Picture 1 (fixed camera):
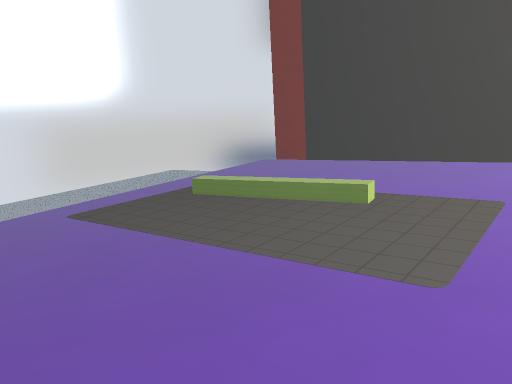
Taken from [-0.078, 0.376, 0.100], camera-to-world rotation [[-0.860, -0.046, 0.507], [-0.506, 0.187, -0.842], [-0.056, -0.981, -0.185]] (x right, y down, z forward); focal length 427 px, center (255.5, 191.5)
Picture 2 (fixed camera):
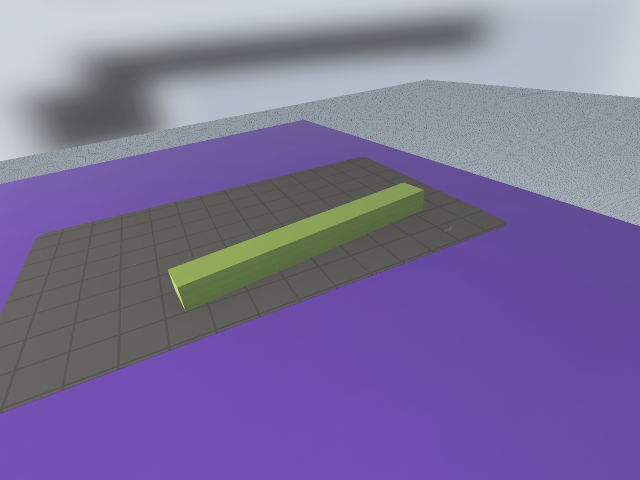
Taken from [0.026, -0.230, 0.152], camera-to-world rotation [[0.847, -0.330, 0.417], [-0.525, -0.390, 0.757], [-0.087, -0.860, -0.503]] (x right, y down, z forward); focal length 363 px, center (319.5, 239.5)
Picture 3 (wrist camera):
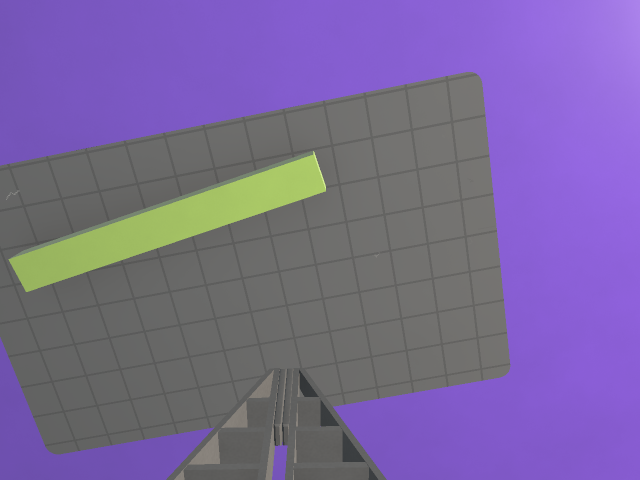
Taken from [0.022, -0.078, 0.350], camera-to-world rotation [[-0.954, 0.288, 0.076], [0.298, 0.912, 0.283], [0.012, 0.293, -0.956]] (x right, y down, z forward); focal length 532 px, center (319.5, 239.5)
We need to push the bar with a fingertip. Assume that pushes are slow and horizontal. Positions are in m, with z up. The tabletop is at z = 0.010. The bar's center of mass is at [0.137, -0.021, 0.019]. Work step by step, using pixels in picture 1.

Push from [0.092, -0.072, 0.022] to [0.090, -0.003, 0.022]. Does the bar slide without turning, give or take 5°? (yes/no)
Center of mass: [275, 187]
Path: [332, 178] to [308, 189]
Looking along the push, its line passes 0.046 m left of the center of mass.
Pushing on the left turns it clockwise.
Answer: no
